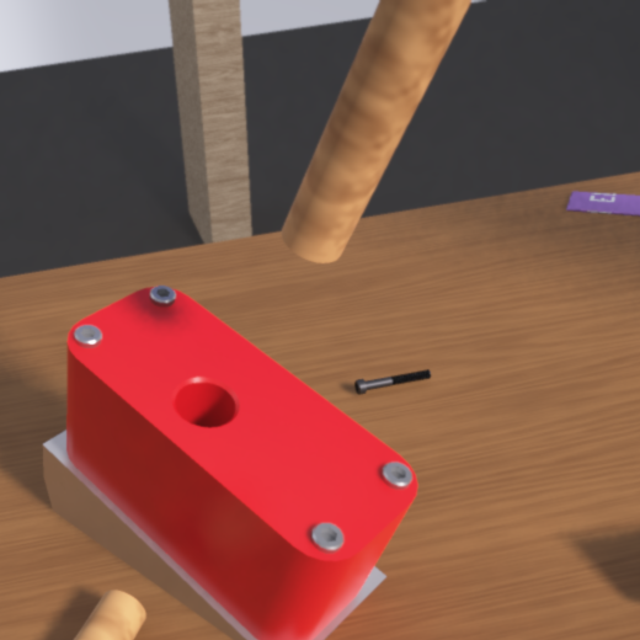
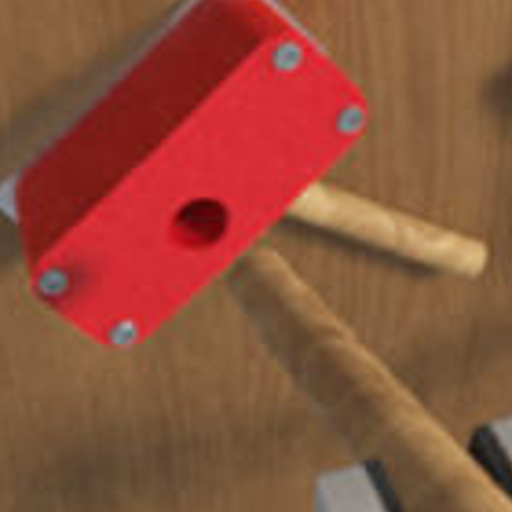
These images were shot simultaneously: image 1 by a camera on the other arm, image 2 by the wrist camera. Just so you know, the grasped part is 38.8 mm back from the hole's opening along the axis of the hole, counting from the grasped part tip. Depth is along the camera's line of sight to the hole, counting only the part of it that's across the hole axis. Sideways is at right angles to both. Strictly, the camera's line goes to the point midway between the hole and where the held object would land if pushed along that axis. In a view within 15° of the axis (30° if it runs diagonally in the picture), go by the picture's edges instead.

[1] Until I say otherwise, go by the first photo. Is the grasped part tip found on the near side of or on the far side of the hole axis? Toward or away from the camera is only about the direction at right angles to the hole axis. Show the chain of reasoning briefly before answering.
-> The first photo: tip at [311, 241], hole at [205, 401]
The second photo: tip at [255, 277], hole at [199, 226]
Let g be the gap along the axis, d the offset away from the first photo's camera, and s the offset to the right in the first photo
s ≈ 11.5 mm
In the first photo it looks 29.6 mm out along the axis: 0.69 g + 0.72 d - 0.04 s = 29.6
In the second photo it looks 12.5 mm out along the axis: 0.57 g - 0.53 d - 0.63 s = 12.5
Solving: g = 38.8 mm, d = 4.5 mm
Answer: Far side
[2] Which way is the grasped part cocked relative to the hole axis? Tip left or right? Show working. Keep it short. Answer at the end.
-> Tip at [311, 241]
30 mm back along its center line: [393, 66]
If it were straight, that would be at [365, 57]
The difference has a component of 29.4 px right
At about 7.38 px/mm, that's 29.4 / 7.38 = 4.0 mm
Its back end leans asin(4.0 / 30) = 8° that way, so its tip points left
Answer: Left
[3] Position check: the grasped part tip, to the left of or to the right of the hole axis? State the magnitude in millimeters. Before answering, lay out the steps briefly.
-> Tip at [311, 241], hole at [205, 401]
Gap along the axis ≈ 38.8 mm
Pushed straight in, it lands at [265, 400]
Its miss has a component of 57.2 px right
Scale that way ≈ 4.95 px/mm
Offset = 57.2 / 4.95 = 11.6 mm
Answer: Right, 11.6 mm
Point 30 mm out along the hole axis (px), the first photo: [230, 283]
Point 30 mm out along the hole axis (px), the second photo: [243, 306]
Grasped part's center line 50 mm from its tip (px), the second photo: [390, 436]
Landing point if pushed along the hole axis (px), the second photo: [194, 174]
